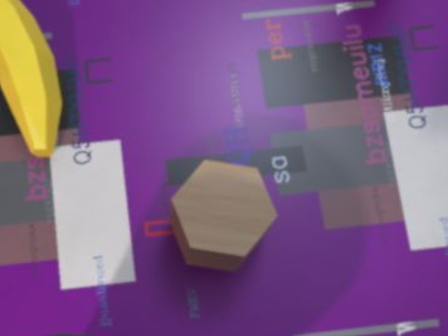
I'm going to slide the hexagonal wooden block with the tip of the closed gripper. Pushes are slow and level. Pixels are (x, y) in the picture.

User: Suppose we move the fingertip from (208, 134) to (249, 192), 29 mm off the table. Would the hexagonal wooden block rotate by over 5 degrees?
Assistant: Yes.
